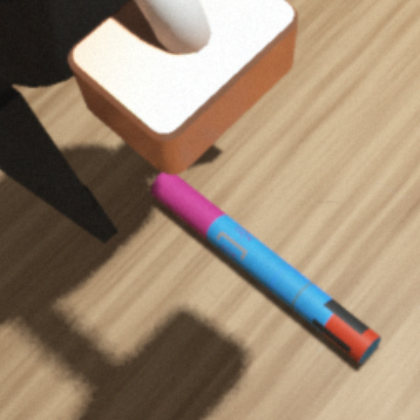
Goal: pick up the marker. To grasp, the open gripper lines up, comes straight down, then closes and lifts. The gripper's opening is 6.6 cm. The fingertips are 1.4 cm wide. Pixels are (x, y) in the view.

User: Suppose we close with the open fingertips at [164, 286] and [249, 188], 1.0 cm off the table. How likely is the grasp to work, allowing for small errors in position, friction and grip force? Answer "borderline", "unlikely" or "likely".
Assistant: borderline
